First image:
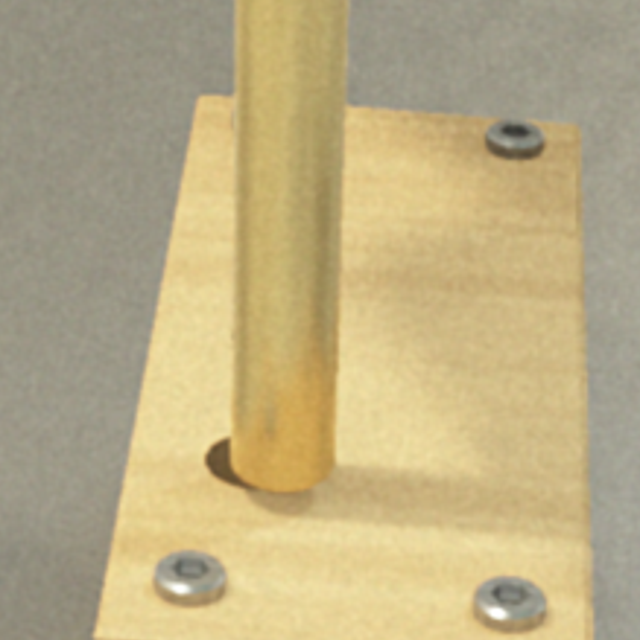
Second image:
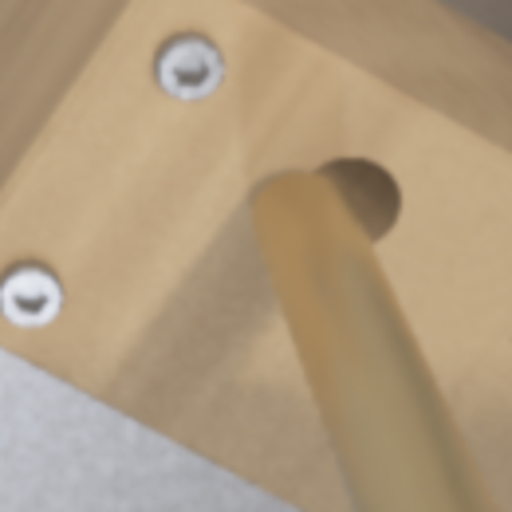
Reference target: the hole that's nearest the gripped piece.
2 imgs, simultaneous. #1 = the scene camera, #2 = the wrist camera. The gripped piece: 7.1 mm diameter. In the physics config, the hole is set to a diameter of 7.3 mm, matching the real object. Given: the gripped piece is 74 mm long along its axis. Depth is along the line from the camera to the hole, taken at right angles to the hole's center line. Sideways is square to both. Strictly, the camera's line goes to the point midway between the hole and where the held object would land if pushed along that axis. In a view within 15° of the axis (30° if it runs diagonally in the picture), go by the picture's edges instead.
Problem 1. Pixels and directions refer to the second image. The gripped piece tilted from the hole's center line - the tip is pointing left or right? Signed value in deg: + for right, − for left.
1
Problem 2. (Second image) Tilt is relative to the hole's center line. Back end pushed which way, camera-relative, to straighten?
Away from the camera.
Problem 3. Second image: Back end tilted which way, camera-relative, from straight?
Toward the camera.
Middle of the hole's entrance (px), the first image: (257, 461)
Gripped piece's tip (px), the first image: (283, 468)
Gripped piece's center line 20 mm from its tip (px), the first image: (287, 221)
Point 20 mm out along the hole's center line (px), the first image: (273, 206)
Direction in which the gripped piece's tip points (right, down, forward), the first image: [-0.02, 0.86, 0.51]
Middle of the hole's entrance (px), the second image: (348, 204)
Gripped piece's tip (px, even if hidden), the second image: (301, 215)
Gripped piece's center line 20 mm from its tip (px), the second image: (365, 370)
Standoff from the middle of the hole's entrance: 2 mm
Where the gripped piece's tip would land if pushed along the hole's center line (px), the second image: (296, 203)
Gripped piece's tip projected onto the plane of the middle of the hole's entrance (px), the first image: (281, 488)
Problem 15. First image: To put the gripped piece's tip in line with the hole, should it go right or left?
Left
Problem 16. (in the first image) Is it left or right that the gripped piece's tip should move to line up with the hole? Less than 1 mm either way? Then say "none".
Left
